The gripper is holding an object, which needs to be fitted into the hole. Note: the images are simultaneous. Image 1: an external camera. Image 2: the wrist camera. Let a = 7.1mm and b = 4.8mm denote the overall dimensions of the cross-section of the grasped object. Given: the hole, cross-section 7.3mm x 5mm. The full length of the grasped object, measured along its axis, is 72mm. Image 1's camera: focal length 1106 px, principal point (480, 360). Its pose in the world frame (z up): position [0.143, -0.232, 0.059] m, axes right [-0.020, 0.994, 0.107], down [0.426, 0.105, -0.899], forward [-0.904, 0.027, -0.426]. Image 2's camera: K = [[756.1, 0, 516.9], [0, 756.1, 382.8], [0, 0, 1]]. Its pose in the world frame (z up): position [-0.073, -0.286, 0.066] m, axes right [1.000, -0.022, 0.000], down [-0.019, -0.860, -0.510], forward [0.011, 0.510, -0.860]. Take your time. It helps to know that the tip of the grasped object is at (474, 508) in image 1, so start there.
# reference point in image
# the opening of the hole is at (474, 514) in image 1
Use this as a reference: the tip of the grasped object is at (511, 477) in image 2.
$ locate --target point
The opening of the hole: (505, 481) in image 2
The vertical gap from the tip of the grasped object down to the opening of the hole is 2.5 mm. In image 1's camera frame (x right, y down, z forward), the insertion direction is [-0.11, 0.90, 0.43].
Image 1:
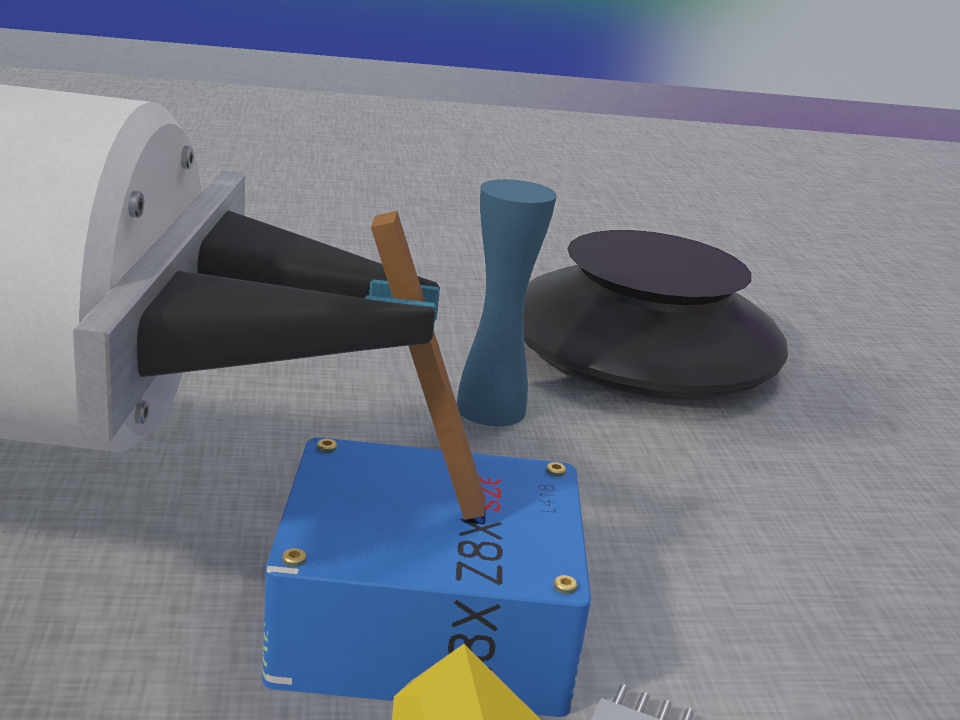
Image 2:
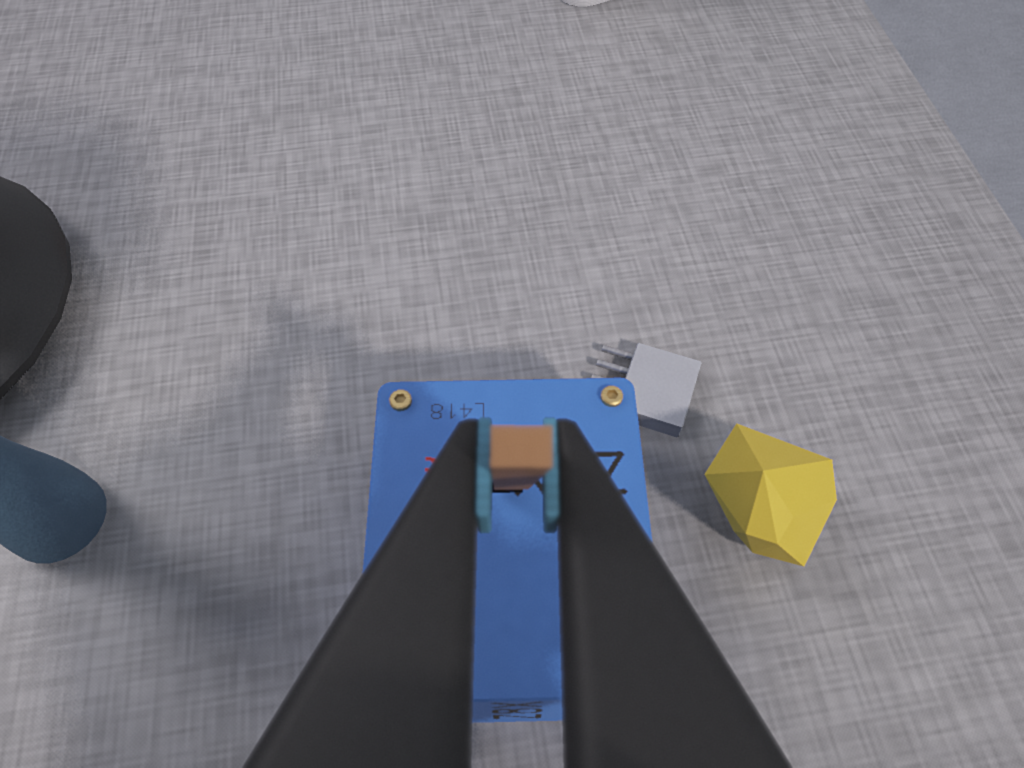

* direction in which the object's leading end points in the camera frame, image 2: [-0.02, 0.17, 0.98]
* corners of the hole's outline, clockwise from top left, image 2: (488, 471), (522, 470), (522, 492), (488, 493)
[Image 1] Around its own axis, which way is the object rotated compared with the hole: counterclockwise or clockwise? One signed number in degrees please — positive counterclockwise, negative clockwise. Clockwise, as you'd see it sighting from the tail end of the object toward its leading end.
-1
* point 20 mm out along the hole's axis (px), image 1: (483, 440)
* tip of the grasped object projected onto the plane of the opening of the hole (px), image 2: (511, 482)
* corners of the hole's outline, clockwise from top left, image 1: (464, 505), (485, 507), (485, 524), (463, 522)
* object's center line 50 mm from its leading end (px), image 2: (517, 460)
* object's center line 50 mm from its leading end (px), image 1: (414, 315)
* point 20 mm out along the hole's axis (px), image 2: (503, 439)
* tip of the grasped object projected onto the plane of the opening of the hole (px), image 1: (473, 517)
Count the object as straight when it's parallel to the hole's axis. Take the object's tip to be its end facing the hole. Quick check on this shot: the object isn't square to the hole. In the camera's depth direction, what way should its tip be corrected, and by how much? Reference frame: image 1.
Toward the camera, 2°
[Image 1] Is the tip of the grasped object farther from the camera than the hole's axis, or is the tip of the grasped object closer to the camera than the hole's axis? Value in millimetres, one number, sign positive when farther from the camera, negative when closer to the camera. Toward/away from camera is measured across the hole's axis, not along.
-1
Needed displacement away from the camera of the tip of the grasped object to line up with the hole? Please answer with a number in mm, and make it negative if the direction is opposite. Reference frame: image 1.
1
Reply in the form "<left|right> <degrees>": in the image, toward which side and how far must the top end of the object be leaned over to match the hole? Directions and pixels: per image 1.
right 21
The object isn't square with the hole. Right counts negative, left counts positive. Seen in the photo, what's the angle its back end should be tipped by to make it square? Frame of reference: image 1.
-21°
